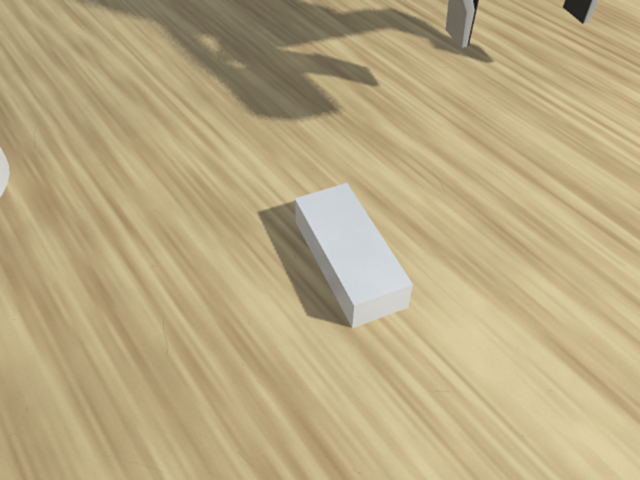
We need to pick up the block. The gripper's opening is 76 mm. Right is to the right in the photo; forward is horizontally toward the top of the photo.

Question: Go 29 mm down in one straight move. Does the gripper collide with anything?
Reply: No
